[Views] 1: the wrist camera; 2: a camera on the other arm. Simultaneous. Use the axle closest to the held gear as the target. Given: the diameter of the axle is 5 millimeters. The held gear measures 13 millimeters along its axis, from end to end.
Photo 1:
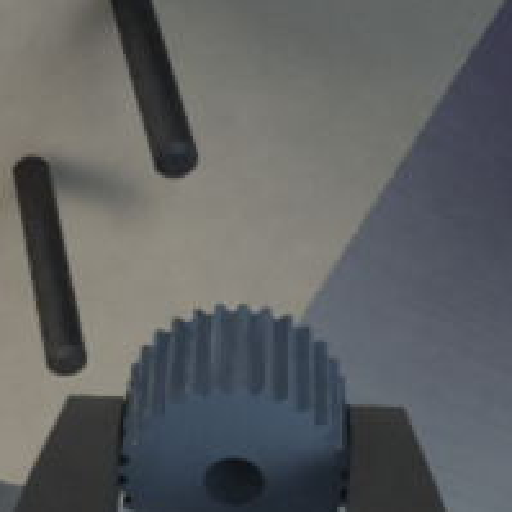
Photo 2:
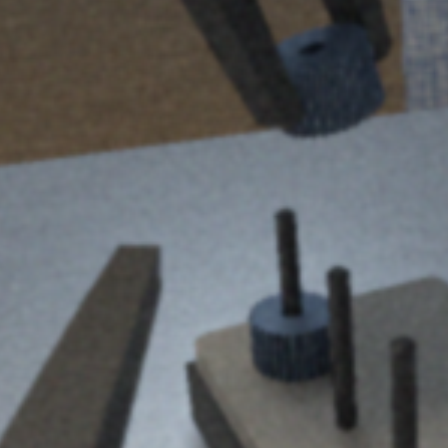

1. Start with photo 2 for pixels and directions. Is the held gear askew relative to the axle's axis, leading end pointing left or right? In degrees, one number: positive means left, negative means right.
-14.6

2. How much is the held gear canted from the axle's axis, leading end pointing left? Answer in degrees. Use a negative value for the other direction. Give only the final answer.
-14.6

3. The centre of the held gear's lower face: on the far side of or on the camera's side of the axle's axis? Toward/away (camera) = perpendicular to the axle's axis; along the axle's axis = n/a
Camera's side

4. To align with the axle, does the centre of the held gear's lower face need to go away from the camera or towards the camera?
Away

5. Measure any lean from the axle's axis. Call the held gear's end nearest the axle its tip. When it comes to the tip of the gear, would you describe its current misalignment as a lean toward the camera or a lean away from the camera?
Away

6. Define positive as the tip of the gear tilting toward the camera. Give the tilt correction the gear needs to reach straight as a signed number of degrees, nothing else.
3.2

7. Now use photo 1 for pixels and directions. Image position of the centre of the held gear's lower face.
(236, 395)

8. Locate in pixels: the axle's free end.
(177, 165)

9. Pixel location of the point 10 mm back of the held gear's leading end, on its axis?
(234, 458)

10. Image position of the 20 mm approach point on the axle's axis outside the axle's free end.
(210, 281)

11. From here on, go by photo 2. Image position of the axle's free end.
(338, 269)

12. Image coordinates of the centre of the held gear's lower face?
(333, 111)

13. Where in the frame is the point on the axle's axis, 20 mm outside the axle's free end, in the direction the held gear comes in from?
(333, 181)

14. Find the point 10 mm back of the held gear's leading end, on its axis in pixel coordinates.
(317, 64)

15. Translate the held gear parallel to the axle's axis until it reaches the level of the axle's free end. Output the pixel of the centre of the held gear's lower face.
(342, 271)

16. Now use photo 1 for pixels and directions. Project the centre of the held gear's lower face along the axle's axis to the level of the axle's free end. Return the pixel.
(174, 175)
